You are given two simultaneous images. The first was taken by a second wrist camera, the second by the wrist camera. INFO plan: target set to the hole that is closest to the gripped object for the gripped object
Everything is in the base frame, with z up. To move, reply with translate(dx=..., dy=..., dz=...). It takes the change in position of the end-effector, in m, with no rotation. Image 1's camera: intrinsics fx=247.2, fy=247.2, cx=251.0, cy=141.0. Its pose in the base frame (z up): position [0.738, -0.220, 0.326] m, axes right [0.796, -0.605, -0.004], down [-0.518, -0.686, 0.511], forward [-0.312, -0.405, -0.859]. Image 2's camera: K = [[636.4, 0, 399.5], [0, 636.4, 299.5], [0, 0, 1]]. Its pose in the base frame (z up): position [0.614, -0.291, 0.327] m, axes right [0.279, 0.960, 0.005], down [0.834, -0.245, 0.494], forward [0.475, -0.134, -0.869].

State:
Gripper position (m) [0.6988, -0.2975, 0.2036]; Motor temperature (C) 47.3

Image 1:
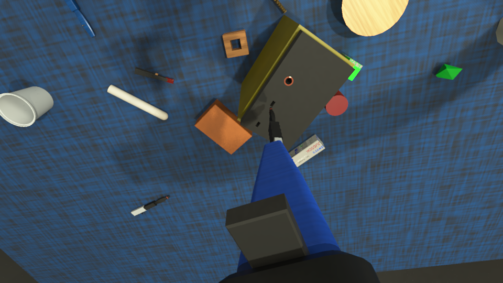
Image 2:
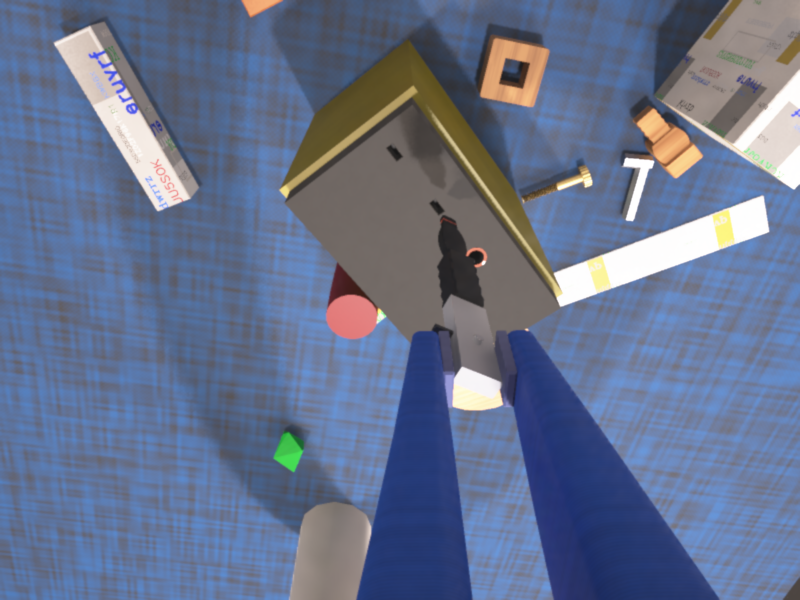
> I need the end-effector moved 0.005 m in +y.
translate(dx=0.0000, dy=0.0050, dz=0.0000)

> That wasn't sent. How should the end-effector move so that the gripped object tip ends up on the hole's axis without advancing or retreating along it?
translate(dx=0.0015, dy=-0.0031, dz=0.0000)
